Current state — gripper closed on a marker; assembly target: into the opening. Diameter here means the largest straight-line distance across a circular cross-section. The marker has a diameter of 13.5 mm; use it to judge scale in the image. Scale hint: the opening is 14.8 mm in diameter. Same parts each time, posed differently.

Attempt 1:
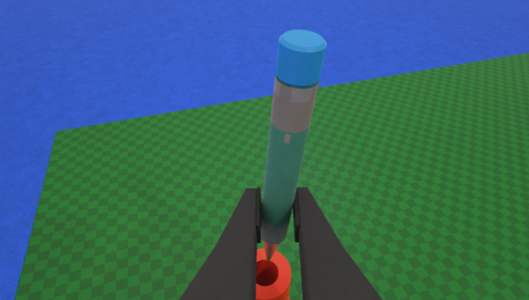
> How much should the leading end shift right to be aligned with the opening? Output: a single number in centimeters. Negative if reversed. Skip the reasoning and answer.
-0.2
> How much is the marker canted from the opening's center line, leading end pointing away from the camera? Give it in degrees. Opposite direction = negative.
-1
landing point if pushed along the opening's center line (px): (268, 264)
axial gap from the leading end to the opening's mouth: 0.4 cm

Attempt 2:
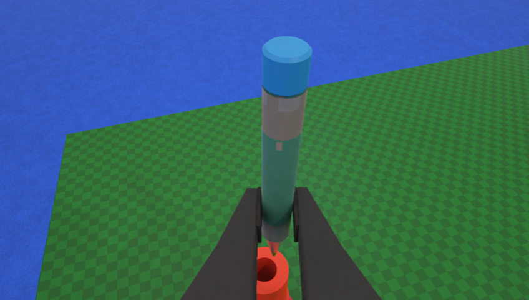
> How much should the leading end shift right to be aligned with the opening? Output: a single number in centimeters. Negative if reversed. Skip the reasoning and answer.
-0.5
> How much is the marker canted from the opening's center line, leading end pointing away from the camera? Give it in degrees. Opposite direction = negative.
2
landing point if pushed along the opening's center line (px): (273, 269)
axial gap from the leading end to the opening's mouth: 1.7 cm

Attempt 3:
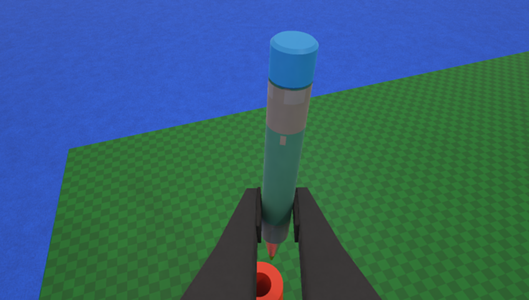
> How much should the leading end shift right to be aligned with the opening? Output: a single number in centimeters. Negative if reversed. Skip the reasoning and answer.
-0.8
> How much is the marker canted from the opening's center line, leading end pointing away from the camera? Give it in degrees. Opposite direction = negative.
0
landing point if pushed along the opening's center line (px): (272, 280)
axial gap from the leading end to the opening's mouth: 2.5 cm

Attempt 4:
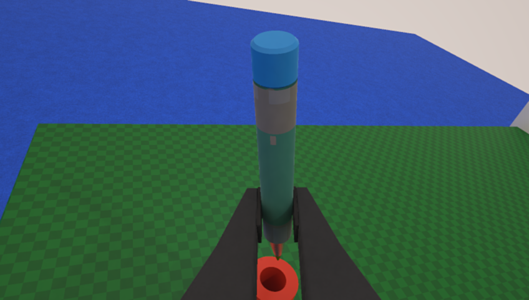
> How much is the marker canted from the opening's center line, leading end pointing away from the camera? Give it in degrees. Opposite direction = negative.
12
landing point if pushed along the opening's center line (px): (273, 270)
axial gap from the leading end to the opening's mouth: 1.0 cm

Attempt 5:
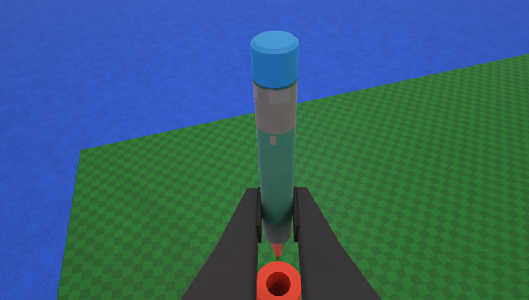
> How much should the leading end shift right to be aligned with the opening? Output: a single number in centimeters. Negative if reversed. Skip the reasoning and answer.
0.0
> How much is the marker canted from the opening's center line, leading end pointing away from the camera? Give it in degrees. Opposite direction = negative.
0
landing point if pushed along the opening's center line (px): (278, 283)
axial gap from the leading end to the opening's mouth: 2.9 cm

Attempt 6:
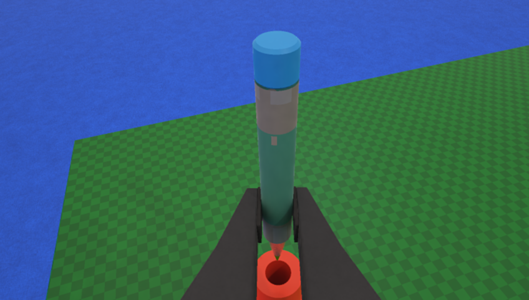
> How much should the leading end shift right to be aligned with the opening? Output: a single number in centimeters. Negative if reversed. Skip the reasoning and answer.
0.0
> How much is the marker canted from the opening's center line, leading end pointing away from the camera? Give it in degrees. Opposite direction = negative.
0
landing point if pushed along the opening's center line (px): (277, 271)
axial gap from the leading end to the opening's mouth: 1.4 cm

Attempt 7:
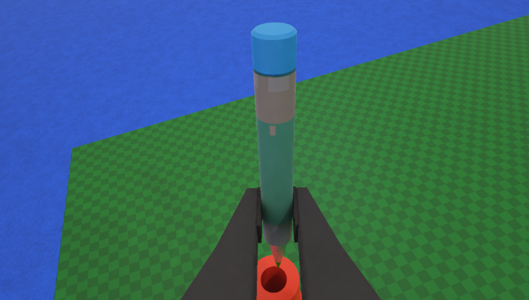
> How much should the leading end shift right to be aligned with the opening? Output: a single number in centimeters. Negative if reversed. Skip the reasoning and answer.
-0.4
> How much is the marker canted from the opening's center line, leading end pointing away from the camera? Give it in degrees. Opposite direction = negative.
-7
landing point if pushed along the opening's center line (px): (280, 277)
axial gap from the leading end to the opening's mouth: 1.4 cm

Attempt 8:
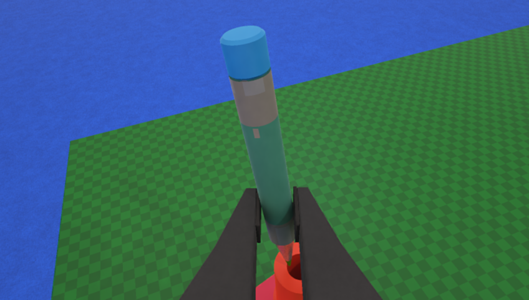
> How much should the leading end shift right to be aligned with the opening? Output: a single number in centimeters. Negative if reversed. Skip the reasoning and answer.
0.6
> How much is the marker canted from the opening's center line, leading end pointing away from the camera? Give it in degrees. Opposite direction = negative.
-5
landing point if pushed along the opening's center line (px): (289, 266)
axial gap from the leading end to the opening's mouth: 0.2 cm
